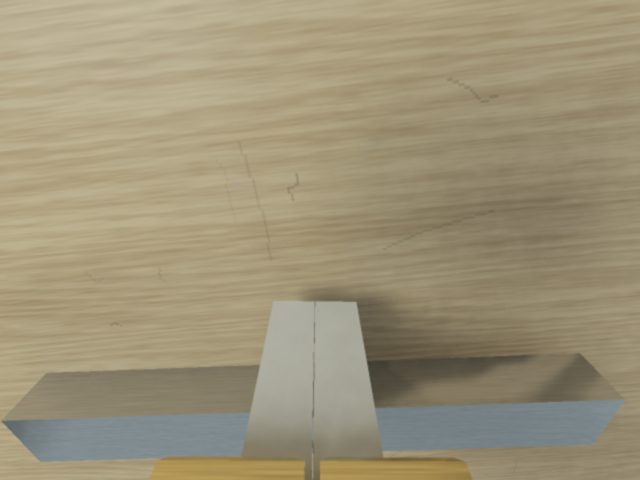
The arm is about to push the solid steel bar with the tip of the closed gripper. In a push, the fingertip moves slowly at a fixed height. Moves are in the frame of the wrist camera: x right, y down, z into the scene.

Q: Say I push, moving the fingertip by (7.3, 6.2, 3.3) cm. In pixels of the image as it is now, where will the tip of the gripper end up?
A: (494, 450)

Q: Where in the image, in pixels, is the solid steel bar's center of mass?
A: (310, 407)

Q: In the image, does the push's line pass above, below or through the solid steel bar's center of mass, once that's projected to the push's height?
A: Above it

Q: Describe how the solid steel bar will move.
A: It slides, and turns clockwise by about 20° (seen from above).

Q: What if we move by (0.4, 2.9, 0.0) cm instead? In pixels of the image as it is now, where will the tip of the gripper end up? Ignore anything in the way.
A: (327, 420)

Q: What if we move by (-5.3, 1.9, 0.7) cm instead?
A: (149, 376)

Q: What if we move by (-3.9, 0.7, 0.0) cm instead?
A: (182, 345)

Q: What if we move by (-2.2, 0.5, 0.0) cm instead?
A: (239, 338)

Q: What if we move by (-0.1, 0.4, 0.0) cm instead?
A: (310, 334)

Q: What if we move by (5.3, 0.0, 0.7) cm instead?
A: (480, 316)
